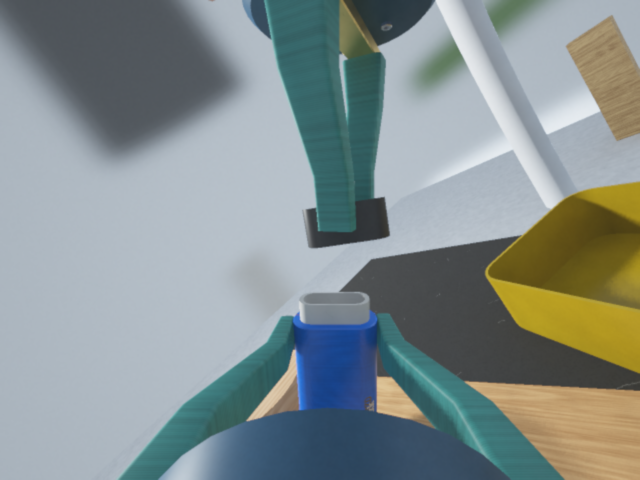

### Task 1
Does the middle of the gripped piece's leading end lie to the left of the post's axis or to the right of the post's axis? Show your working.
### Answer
Leading end at (348,241), post at (333,298)
Gap along the axis ≈ 29.4 mm
Pushed straight on, it lands at (350,296)
Its miss has a component of 16.2 px to the right
Scale that way ≈ 1.95 px/mm
Offset = 16.2 / 1.95 = 8.3 mm
=> Right
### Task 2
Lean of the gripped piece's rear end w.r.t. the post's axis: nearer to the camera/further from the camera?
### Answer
Further
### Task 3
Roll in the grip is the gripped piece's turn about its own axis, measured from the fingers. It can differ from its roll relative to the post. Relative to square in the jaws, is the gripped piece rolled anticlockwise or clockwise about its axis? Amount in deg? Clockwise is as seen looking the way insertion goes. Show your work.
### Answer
Across its leading end, its midline runs from (308,247) to (389,235)
Square in the fingers, that would run from (313,244) to (389,237)
So it's rolled about 20° anticlockwise
=> 20° anticlockwise
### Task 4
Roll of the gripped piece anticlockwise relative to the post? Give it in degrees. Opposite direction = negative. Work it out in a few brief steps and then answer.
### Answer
Across its leading end, its midline runs from (308,247) to (389,235)
Matched to the post, that would run from (308,246) to (389,235)
So it's rolled about 0°
=> 0
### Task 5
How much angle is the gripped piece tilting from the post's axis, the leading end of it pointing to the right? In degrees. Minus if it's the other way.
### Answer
7
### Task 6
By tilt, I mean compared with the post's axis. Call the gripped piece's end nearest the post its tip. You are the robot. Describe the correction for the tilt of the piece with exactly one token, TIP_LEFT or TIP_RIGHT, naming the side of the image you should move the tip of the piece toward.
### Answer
TIP_LEFT
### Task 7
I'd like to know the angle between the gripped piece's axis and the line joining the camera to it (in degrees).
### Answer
82
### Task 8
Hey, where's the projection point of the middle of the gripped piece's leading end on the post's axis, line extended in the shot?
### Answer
(331,242)
